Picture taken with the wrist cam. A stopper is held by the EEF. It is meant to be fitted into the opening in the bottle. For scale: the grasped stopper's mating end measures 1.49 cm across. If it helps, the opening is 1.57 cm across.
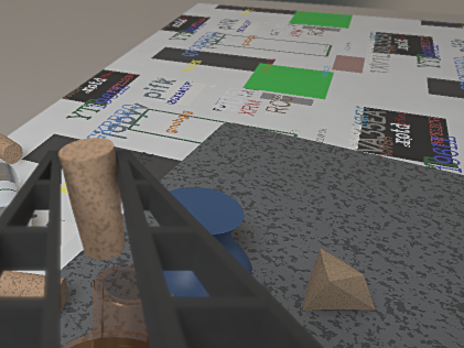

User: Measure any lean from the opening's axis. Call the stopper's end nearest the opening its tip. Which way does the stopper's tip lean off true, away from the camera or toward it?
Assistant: Away

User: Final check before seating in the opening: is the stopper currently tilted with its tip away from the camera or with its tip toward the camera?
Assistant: It is tilted with its tip 2° away from the camera.

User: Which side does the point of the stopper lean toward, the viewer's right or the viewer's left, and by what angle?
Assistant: The viewer's right, 10°

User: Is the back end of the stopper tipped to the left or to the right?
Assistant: left

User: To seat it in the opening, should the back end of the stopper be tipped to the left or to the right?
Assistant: right

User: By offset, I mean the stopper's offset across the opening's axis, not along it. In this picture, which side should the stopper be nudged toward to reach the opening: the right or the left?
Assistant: It should be nudged toward the right.

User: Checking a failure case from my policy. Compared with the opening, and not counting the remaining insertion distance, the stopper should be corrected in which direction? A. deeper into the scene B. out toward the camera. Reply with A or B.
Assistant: A

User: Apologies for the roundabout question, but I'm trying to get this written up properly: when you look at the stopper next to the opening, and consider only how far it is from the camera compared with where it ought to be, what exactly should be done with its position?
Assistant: Move it farther from the camera

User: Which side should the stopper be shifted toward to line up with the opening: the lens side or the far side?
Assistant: the far side
